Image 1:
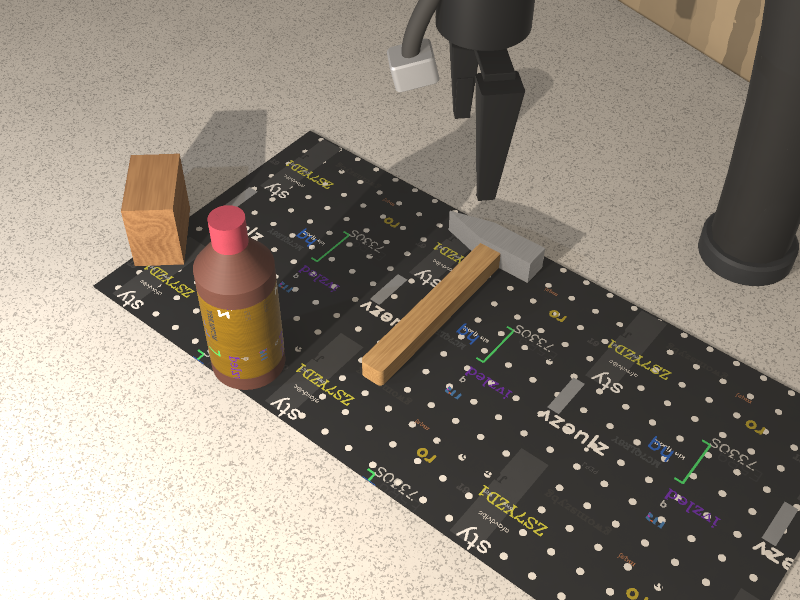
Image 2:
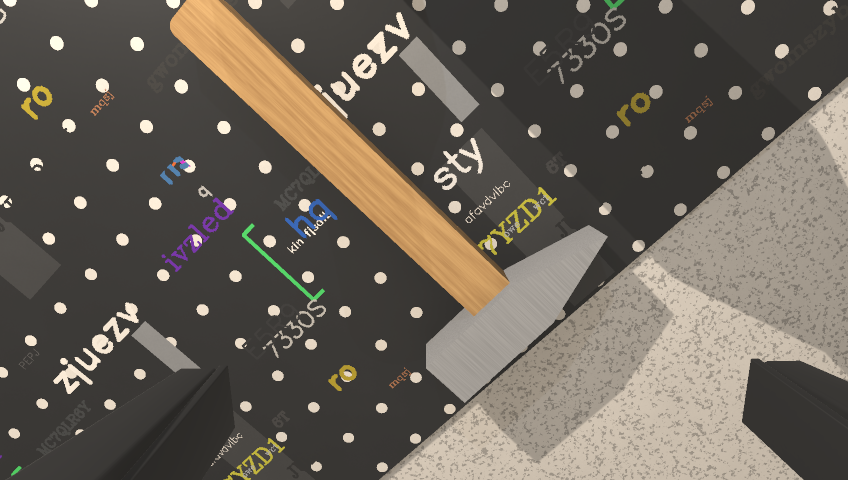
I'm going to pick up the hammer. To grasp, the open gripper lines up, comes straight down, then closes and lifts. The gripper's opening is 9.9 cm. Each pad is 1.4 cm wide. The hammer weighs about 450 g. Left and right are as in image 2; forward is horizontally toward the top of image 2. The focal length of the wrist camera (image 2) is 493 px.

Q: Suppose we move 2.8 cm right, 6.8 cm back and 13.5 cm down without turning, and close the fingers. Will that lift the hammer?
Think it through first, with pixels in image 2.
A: Open fingertips: [405, 375] and [608, 372]
Their height above the table: 1.4 cm
Way in: clear.
The fingers overlap it by 1.2 cm from their tips.
They only catch its edge, so the first finger pushes it aside.
Answer: No.
